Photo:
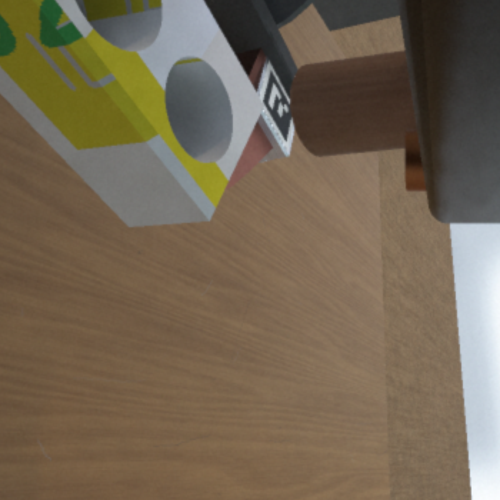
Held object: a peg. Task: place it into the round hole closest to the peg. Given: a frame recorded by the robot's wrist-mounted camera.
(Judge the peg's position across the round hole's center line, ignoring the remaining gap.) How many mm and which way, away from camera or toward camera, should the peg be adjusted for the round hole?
7 mm toward the camera.

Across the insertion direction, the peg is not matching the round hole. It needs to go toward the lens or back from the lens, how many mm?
Toward the lens, 7 mm.

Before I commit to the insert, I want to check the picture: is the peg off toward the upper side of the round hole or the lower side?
It's off toward the lower side in the picture.
